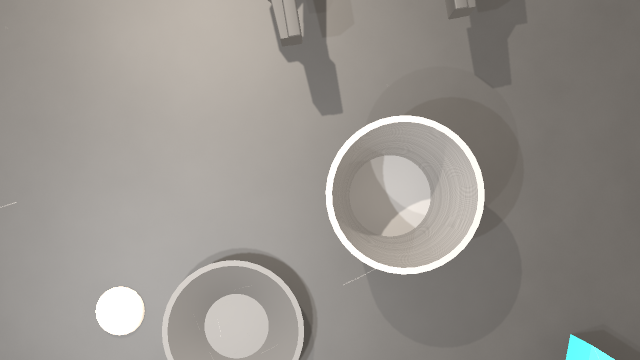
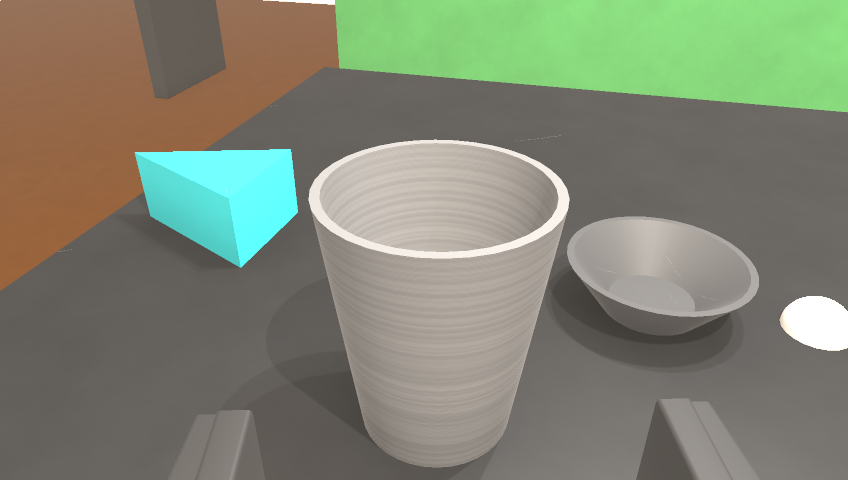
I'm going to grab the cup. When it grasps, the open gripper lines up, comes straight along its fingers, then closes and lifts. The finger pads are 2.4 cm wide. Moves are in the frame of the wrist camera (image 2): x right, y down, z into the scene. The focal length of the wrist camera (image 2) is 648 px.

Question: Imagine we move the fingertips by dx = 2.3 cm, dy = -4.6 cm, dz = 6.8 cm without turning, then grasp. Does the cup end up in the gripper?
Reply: No.
